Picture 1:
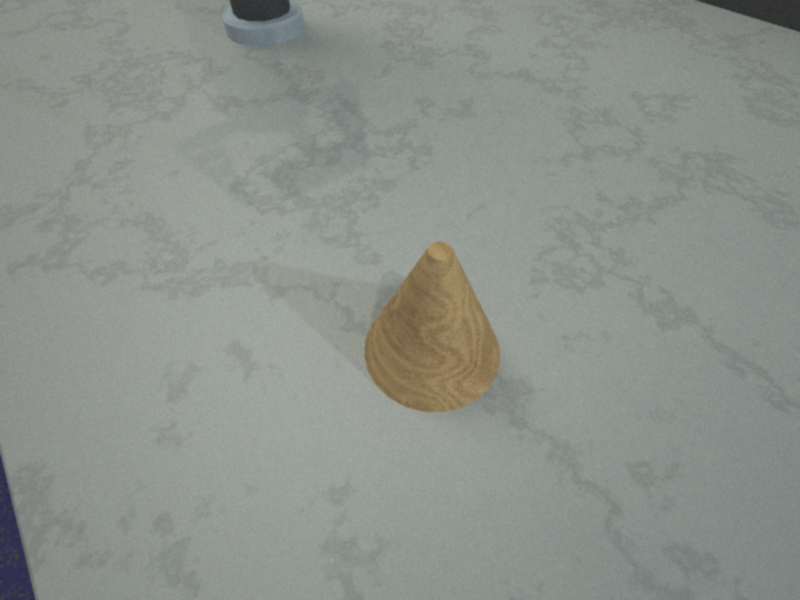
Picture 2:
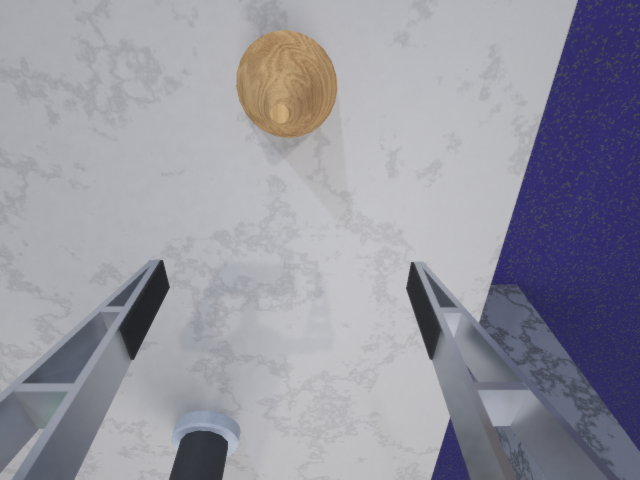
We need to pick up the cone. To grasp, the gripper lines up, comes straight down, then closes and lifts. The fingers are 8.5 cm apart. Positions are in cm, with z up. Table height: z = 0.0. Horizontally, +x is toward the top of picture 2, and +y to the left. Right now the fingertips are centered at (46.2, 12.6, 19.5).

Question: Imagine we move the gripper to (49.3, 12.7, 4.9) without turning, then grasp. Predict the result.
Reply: It's held firmly, and lifts cleanly.

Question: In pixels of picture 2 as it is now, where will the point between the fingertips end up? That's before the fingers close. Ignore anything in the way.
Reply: (295, 95)

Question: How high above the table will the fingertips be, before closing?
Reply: 4.9 cm
